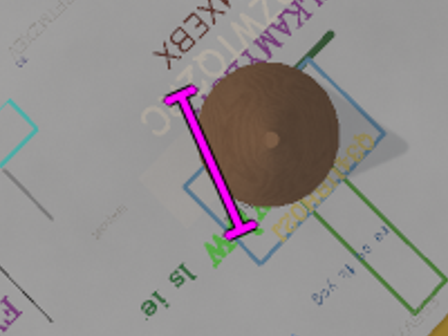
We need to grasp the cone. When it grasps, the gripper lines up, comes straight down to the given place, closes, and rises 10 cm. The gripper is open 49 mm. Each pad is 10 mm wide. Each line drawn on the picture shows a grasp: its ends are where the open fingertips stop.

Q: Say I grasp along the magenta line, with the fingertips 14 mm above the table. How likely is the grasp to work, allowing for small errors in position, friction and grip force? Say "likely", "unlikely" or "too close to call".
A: unlikely
